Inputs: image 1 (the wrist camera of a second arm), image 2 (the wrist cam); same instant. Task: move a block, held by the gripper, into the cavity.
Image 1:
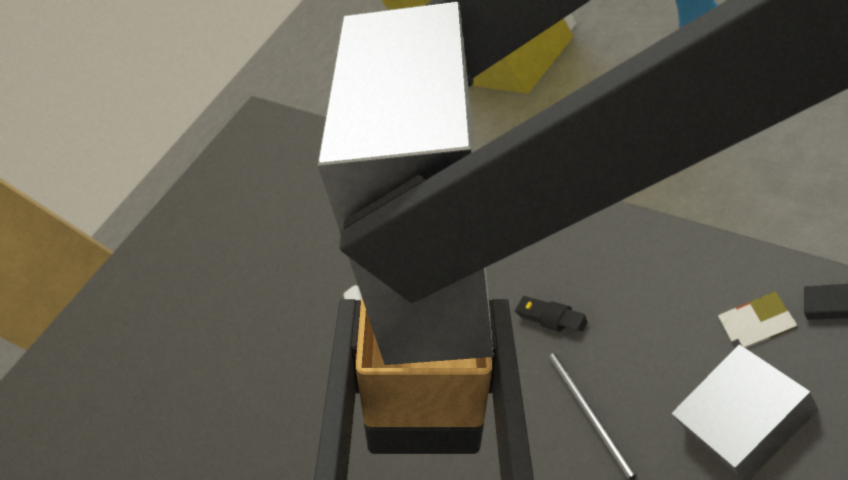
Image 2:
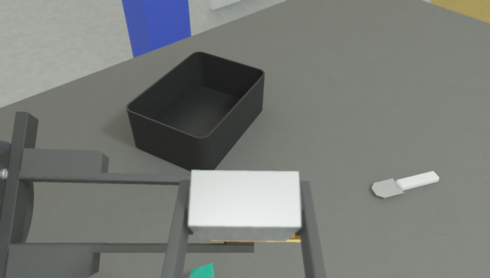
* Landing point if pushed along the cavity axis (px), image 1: (436, 304)
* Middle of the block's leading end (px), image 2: (243, 219)
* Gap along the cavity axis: 8.2 mm
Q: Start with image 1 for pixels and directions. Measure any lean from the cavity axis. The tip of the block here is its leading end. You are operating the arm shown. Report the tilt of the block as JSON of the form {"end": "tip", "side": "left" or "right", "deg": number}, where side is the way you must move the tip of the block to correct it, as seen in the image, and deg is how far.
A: {"end": "tip", "side": "left", "deg": 8}
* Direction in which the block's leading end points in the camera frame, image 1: [0.14, 0.68, 0.72]
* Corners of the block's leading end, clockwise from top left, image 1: (392, 217), (480, 208), (493, 358), (384, 366)
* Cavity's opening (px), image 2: (256, 213)
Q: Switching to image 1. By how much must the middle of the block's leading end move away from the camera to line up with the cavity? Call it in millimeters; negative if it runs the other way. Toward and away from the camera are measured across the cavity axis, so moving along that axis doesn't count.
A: 6.1
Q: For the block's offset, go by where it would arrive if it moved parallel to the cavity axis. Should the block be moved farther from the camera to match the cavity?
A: Yes
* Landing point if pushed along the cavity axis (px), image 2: (243, 219)
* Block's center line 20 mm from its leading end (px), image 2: (244, 211)
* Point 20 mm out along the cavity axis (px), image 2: (257, 212)
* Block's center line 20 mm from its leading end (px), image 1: (424, 210)
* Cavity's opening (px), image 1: (424, 281)
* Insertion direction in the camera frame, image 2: [0.00, 0.22, 0.98]
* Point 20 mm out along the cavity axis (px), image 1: (424, 217)
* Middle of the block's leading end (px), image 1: (437, 279)
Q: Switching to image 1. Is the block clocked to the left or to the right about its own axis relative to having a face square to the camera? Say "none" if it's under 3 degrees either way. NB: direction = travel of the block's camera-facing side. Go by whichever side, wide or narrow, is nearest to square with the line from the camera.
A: Left
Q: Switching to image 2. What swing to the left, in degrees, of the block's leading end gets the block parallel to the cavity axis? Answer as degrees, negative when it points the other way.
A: 0
